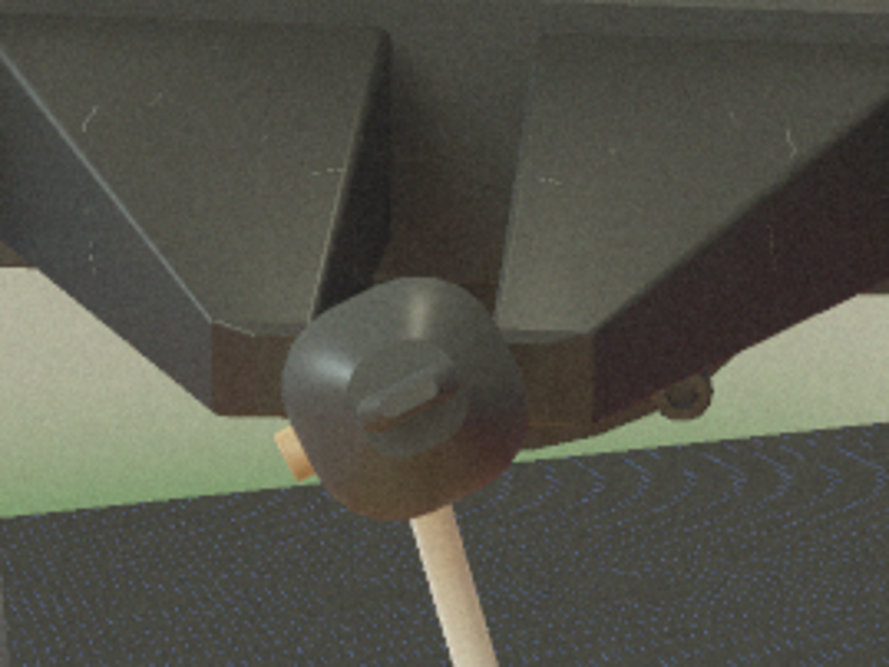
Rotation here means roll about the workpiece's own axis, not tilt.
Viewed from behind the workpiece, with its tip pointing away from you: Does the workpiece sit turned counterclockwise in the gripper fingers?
no
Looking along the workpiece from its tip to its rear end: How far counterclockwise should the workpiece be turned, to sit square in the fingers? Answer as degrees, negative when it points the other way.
-28
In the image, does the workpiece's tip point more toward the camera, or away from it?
toward
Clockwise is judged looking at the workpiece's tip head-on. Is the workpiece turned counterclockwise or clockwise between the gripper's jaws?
counterclockwise
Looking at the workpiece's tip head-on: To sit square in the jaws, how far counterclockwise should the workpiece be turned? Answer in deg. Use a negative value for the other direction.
-28
